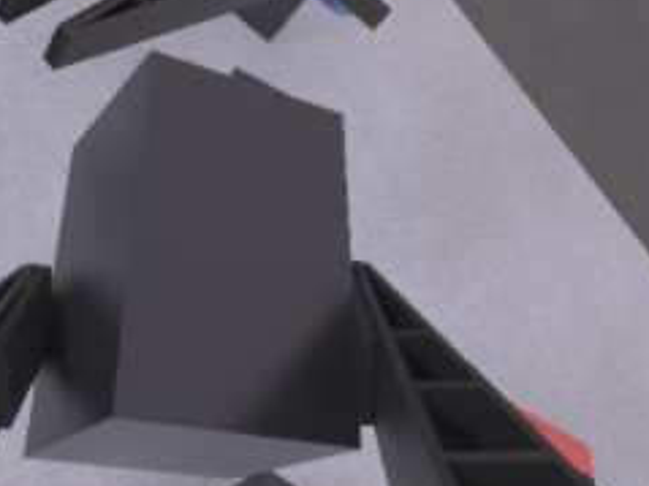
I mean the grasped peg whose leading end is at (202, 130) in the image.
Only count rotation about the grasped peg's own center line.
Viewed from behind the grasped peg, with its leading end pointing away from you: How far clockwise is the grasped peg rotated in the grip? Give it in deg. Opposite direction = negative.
+30
